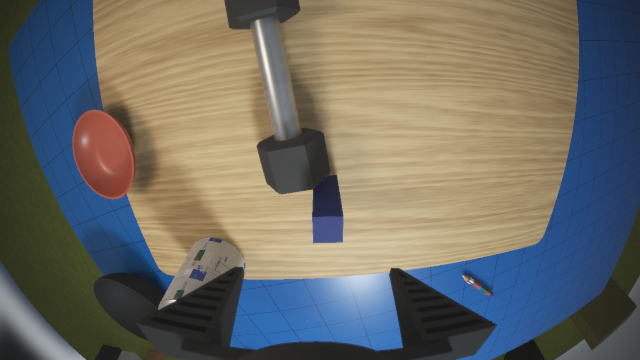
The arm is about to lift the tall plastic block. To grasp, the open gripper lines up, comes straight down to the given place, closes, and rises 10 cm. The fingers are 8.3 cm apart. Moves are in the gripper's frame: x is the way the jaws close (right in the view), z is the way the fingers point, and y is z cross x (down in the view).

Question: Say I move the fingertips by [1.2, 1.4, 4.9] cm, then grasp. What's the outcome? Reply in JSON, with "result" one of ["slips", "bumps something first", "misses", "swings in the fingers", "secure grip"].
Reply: {"result": "misses"}

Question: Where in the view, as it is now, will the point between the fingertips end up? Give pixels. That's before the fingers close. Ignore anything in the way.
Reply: [333, 241]

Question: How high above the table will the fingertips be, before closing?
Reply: 8.8 cm
